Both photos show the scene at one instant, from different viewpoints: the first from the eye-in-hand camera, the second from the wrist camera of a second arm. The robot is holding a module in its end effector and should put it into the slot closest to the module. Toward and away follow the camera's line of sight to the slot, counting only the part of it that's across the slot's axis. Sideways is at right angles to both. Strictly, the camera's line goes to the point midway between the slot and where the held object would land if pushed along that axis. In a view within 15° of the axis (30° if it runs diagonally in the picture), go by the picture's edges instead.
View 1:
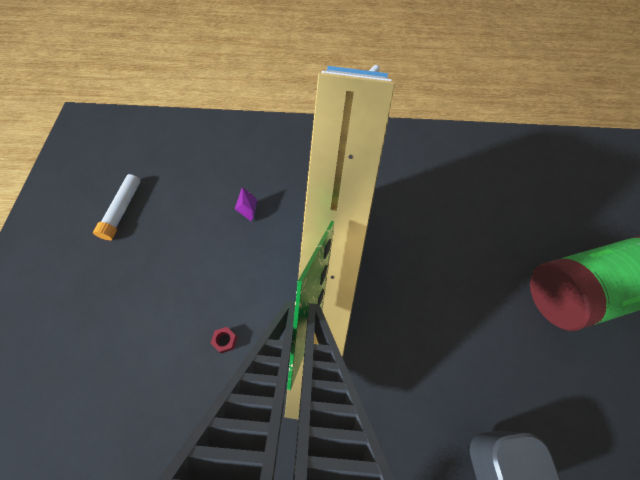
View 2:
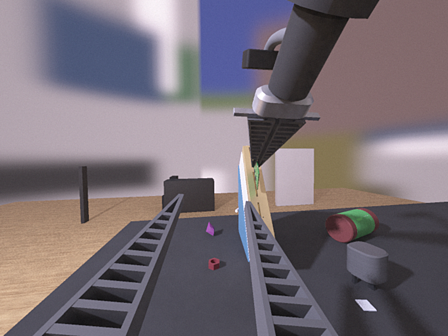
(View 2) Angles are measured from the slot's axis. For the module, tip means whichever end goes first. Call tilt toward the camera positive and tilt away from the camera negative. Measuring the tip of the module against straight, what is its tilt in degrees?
-3.3°
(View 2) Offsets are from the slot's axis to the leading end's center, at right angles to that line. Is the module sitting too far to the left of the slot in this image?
Yes
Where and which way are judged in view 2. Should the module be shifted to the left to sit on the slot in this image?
No
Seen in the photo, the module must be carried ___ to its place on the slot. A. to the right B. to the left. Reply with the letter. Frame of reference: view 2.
A
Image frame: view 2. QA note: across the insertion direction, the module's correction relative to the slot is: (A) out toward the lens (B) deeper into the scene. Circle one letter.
A
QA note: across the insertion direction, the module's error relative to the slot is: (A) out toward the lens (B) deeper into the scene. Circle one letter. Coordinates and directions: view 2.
B
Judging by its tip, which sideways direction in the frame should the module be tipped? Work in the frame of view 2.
Left
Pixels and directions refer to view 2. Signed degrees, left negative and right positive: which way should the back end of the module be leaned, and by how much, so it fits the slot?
+7.4°
